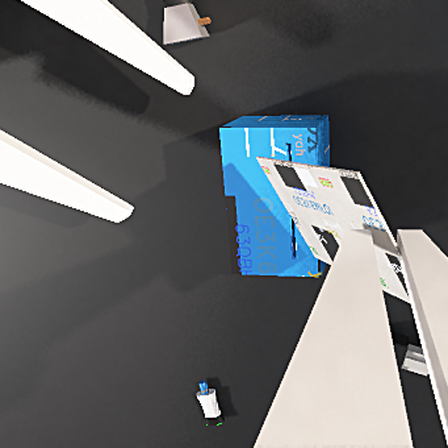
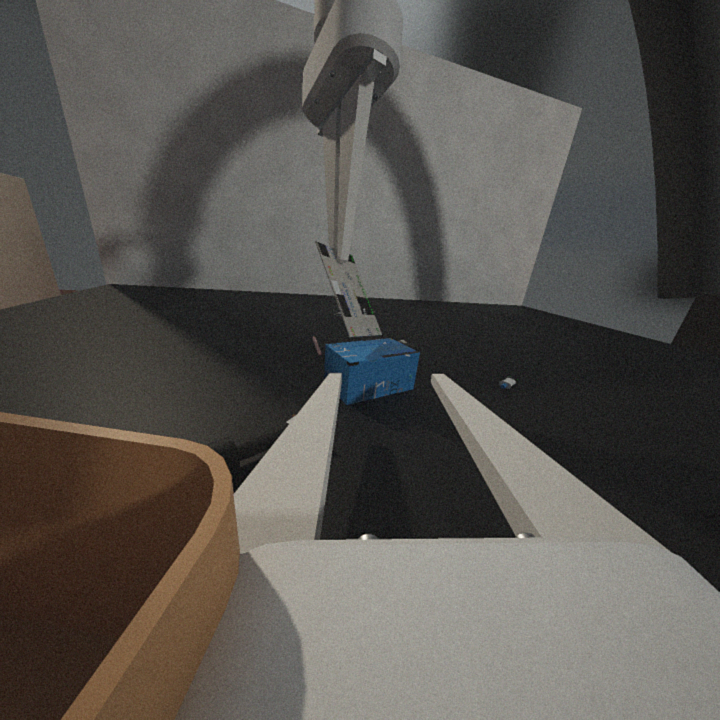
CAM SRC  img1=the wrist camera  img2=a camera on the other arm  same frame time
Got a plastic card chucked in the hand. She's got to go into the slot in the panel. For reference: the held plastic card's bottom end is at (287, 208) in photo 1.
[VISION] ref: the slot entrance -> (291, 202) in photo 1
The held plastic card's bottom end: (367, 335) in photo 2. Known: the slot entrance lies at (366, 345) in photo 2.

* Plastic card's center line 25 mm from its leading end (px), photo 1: (311, 217)
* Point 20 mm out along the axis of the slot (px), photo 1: (281, 216)
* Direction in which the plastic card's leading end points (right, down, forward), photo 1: [-0.48, -0.12, 0.87]
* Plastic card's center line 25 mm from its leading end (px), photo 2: (357, 309)
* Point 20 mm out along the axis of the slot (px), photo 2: (368, 323)
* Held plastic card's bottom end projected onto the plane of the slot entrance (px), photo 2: (366, 345)
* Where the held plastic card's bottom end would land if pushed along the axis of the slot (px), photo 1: (291, 202)
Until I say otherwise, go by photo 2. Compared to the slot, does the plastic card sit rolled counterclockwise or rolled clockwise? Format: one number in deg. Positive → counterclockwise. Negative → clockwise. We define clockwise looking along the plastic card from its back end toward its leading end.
28
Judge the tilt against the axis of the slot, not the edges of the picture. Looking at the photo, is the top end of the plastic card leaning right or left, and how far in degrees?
Left, 26°
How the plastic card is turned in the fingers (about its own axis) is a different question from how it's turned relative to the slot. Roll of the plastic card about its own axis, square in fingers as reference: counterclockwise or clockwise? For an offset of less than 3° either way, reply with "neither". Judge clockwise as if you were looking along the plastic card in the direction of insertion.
Counterclockwise
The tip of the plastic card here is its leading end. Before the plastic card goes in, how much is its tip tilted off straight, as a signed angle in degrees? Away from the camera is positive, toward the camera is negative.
-28°
